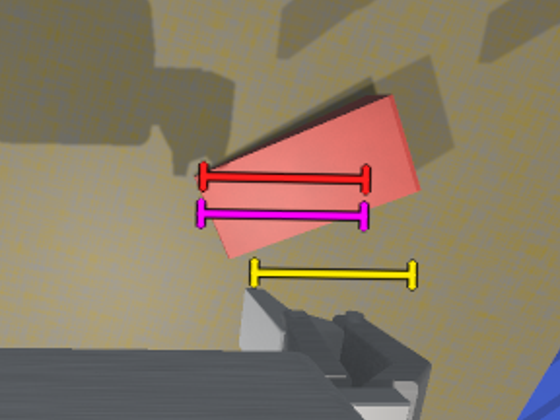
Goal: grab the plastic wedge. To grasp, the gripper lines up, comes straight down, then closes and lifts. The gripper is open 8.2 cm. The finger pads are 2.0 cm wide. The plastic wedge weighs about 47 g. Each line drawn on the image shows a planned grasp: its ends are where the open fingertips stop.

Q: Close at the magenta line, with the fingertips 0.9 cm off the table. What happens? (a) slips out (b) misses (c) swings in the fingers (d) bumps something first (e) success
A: d
